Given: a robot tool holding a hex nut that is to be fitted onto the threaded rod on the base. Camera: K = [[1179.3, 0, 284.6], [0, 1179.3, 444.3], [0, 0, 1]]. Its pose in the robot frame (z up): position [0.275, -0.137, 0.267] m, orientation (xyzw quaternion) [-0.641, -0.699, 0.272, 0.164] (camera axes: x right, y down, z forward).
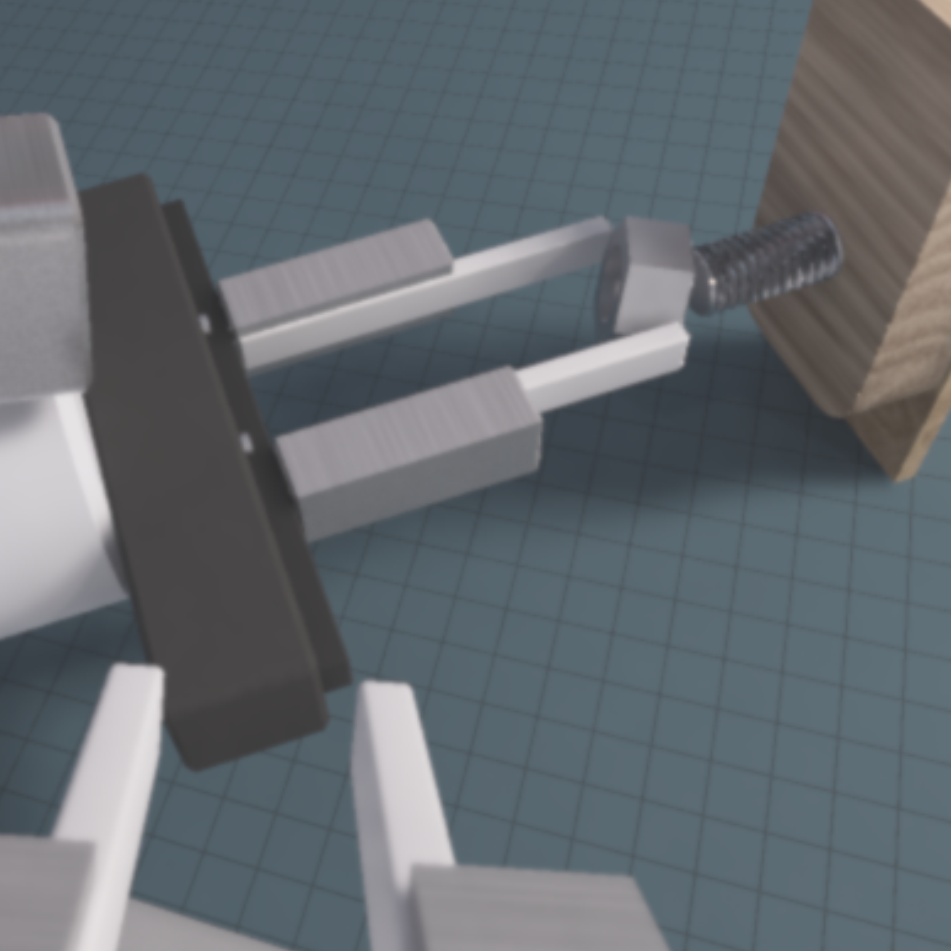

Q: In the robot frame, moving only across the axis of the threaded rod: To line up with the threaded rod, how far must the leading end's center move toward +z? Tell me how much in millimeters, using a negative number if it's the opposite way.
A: -1
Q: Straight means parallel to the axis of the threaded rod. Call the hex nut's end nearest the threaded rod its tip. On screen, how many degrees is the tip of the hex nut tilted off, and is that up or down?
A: 25°, down
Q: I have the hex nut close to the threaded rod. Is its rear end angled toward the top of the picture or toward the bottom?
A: Top
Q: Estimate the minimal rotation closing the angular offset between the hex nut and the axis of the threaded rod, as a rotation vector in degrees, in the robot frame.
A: [10, 4, 23]
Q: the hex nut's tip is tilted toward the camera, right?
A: yes
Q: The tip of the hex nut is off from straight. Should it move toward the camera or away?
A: away
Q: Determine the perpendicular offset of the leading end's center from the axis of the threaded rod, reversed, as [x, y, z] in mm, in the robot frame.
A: [-1.1, -0.5, -1.1]
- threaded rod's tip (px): [693, 283]
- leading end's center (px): [672, 291]
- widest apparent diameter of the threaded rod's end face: 66 px
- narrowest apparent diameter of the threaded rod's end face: 29 px
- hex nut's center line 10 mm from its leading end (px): [627, 285]
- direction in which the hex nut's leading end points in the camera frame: [0.99, 0.14, -0.02]
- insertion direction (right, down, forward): [0.95, -0.29, 0.08]
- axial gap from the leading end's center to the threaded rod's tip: 6 mm
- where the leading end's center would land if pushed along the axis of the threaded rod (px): [697, 284]
